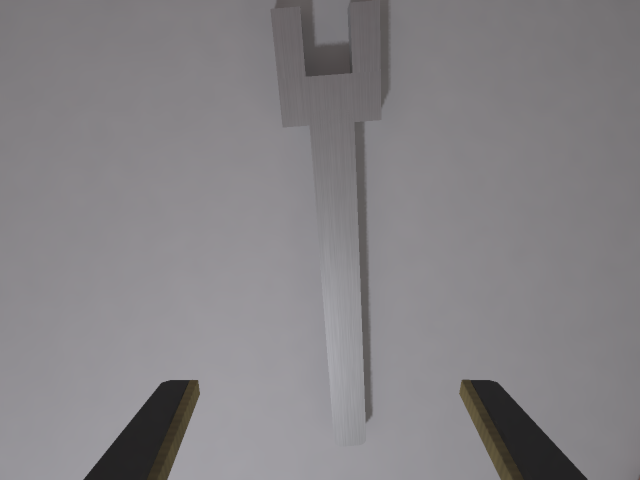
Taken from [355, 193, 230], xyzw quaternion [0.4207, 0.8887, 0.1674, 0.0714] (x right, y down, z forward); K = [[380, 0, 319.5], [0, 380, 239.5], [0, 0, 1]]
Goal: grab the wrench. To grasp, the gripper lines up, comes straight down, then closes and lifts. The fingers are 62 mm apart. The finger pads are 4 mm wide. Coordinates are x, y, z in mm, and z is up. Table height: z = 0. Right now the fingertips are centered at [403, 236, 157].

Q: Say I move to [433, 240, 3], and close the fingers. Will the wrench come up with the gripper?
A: No.

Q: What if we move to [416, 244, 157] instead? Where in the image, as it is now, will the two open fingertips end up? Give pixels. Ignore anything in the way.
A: [196, 434] and [442, 433]
